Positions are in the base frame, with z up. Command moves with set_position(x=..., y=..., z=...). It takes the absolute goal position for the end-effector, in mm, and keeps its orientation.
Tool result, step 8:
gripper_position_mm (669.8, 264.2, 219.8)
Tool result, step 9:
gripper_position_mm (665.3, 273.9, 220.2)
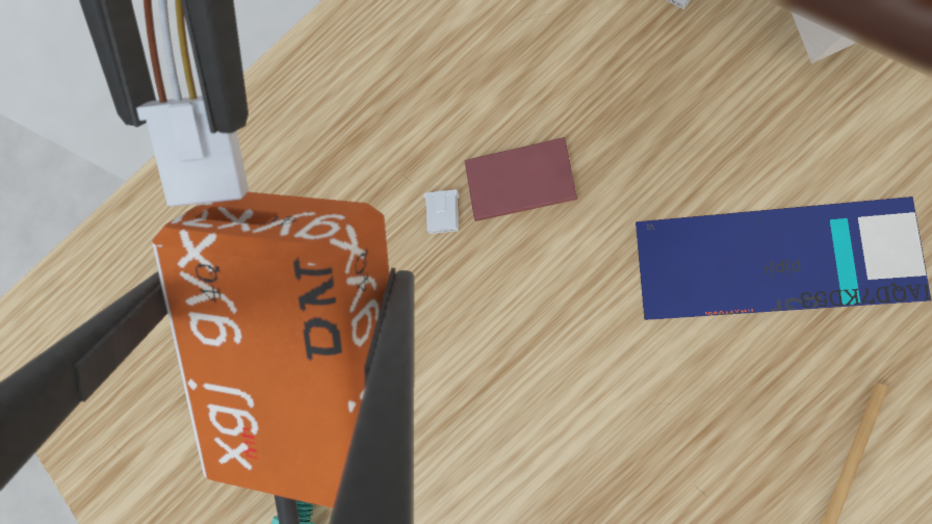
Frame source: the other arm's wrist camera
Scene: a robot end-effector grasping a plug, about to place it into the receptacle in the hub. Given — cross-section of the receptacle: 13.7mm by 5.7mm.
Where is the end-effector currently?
(665.3, 273.9, 220.2)

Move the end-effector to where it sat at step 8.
set_position(x=669.8, y=264.2, z=219.8)
